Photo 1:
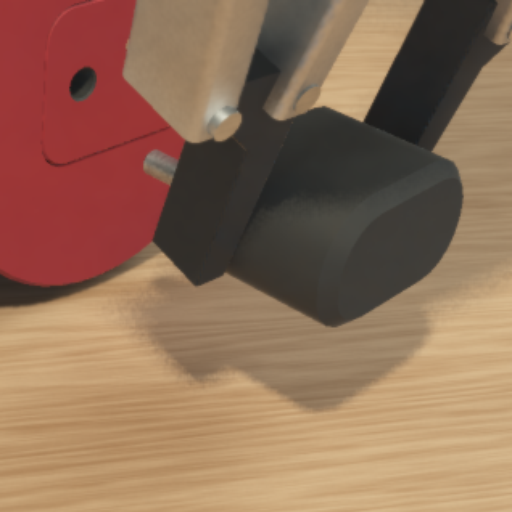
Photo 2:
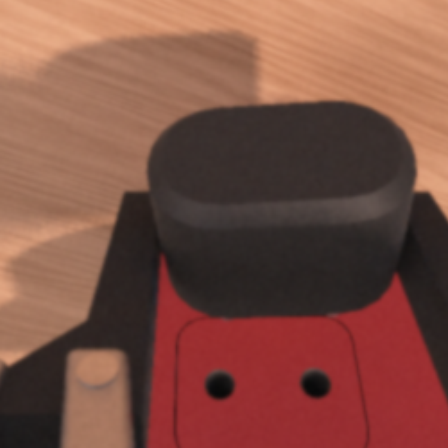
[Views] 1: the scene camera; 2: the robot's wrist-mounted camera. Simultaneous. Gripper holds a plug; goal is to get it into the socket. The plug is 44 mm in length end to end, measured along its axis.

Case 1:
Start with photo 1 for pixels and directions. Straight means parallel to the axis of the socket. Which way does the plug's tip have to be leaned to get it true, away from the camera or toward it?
Away

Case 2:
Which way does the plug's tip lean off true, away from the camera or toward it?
Toward

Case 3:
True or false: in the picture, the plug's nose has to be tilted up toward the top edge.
True

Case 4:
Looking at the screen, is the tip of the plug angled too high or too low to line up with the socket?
Too low

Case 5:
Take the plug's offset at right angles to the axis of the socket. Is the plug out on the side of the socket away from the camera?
Yes

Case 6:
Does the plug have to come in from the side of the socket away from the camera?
Yes

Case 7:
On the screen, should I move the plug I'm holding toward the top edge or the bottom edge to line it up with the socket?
top

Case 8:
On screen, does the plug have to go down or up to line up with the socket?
Up
